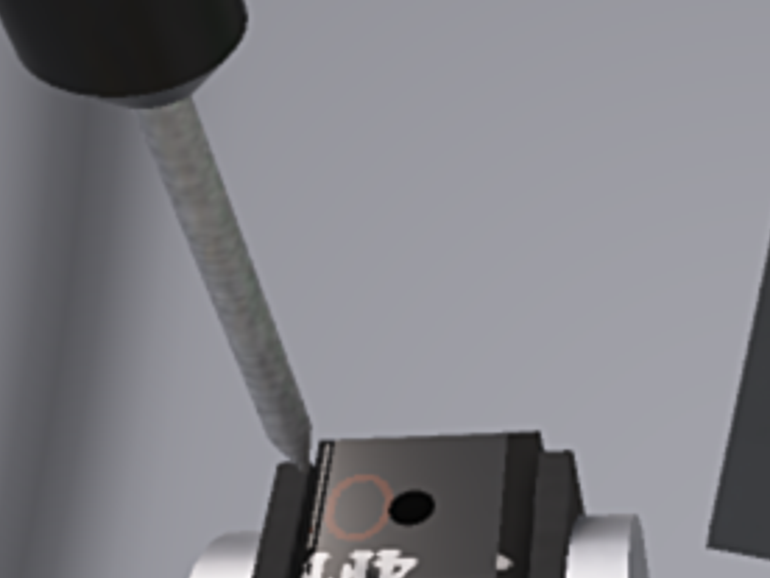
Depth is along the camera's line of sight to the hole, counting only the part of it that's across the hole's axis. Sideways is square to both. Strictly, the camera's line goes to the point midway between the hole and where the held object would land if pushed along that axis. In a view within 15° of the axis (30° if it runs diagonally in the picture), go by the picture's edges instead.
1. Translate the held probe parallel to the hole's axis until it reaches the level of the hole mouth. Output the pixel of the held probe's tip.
(324, 515)
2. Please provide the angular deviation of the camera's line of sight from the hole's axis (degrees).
42°
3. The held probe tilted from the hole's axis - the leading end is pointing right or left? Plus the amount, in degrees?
left, 2°
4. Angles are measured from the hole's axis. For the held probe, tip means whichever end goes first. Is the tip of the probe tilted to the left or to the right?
The tip is tilted to the left.
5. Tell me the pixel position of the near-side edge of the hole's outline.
(418, 524)
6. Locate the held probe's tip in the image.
(305, 471)
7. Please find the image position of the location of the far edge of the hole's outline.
(404, 491)
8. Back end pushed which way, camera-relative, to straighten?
Away from the camera.
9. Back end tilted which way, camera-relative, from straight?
Toward the camera.
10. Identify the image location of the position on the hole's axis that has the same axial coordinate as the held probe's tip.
(395, 463)
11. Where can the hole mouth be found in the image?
(411, 507)
